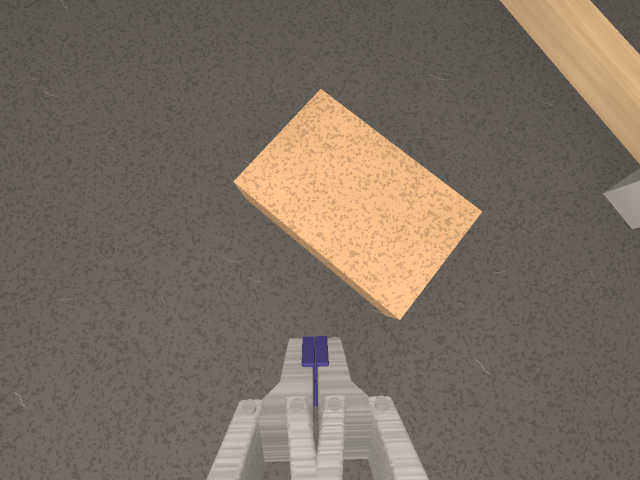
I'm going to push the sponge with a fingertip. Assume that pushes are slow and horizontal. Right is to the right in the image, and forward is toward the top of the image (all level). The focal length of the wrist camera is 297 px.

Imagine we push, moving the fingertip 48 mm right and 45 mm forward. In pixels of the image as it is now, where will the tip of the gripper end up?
[421, 252]

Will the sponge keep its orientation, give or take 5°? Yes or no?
No

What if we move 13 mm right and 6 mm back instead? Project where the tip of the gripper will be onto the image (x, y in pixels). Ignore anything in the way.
[346, 372]

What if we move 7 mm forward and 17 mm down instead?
[315, 335]

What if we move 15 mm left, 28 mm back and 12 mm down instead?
[280, 417]
